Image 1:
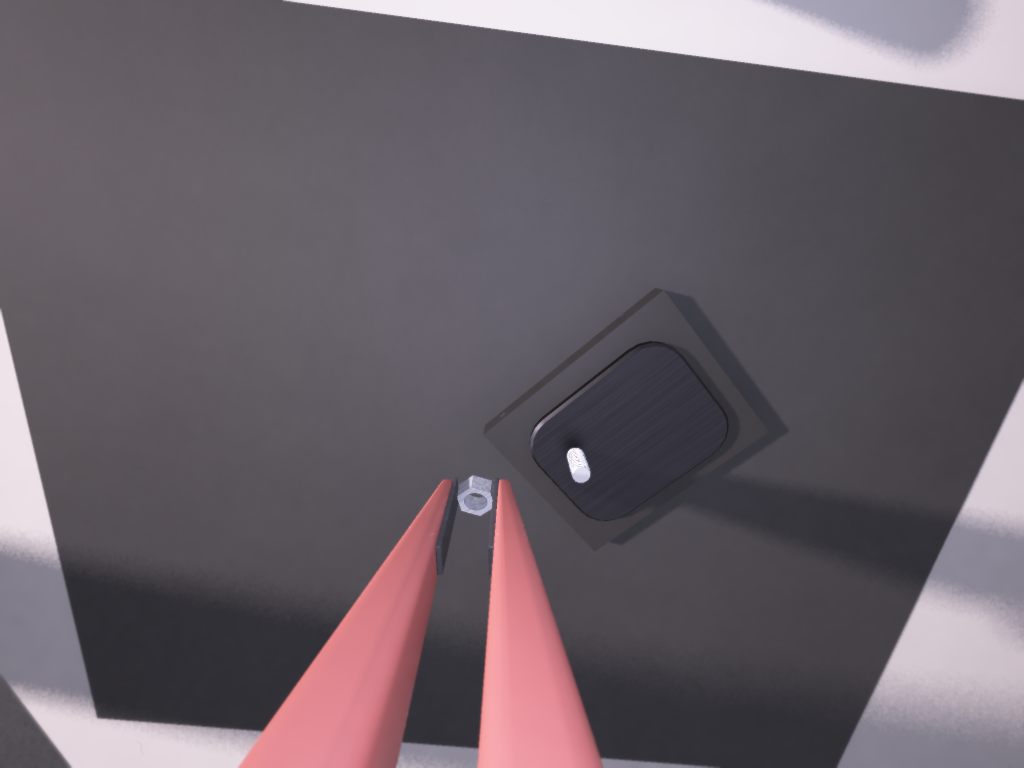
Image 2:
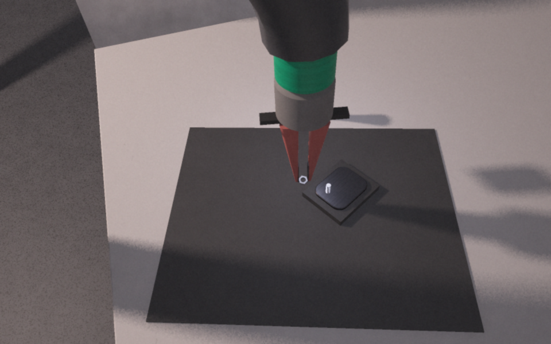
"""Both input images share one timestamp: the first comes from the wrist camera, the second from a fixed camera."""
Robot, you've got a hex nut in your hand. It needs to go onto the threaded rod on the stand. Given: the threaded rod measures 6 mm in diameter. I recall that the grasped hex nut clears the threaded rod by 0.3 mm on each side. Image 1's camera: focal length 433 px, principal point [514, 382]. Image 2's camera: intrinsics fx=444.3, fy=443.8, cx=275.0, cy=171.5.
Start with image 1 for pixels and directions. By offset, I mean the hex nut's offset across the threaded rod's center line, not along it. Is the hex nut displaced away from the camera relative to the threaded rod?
No
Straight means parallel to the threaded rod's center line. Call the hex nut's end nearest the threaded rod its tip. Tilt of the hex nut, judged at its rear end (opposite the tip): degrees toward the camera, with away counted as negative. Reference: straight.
-13°
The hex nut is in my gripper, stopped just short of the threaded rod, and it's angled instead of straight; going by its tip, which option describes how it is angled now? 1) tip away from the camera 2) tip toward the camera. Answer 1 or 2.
2
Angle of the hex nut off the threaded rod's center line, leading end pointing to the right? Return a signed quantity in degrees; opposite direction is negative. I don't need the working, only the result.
3
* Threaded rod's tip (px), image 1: [581, 474]
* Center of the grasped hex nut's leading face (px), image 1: [477, 488]
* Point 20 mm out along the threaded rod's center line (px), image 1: [592, 512]
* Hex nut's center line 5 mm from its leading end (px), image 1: [475, 501]
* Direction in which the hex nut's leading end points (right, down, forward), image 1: [0.04, -0.50, 0.86]
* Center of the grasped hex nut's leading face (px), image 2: [303, 181]
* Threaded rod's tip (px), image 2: [328, 185]
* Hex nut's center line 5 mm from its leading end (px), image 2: [303, 179]
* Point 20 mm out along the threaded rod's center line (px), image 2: [329, 175]
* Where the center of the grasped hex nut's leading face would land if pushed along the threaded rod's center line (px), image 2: [303, 186]
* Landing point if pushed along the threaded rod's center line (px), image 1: [480, 471]
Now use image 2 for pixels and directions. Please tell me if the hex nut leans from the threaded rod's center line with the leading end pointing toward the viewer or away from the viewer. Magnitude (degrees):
13° away
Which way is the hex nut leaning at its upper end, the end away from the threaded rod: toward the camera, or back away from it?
Toward the camera
